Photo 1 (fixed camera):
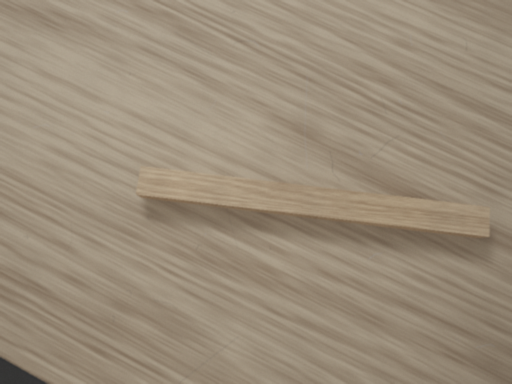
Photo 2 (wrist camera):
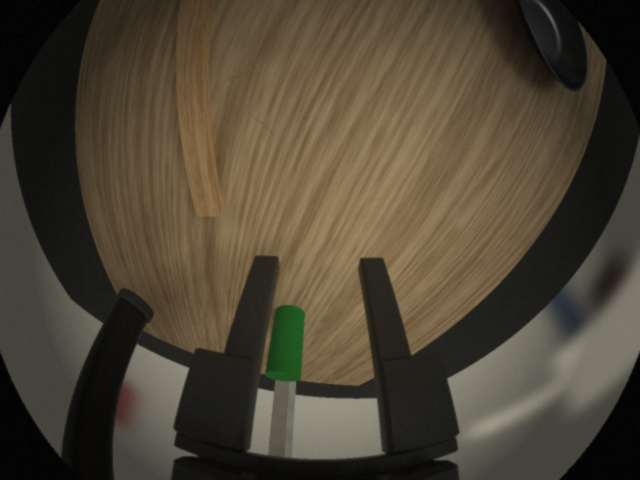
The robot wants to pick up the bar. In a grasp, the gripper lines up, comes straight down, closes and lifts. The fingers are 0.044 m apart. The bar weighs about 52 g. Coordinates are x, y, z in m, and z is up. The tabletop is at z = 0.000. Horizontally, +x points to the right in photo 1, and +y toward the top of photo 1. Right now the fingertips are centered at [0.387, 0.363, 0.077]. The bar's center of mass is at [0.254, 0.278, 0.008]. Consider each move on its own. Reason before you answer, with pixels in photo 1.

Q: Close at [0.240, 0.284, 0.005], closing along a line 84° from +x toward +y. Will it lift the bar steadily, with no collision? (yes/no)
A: Open fingertips: [288, 223] and [293, 167]
Their height above the table: 0.005 m
Way in: clear.
The fingers overlap it by 0.010 m from their tips.
Width at the pads: 0.021 m
Once gripped, the pads press on it head-on.
Weight: about 52 g
Center of mass: [310, 202], 0.015 m horizontally from the middle of where it's gripped
The pads can hold that.
Answer: yes

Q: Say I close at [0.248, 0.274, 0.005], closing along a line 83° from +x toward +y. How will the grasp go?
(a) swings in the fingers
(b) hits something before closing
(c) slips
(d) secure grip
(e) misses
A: Open fingertips: [298, 237] and [304, 180]
Their height above the table: 0.005 m
Way in: clear.
The fingers overlap it by 0.010 m from their tips.
Width at the pads: 0.021 m
Once gripped, the pads press on it head-on.
Weight: about 52 g
Center of mass: [310, 202], 0.006 m horizontally from the middle of where it's gripped
The pads can hold that.
Answer: d
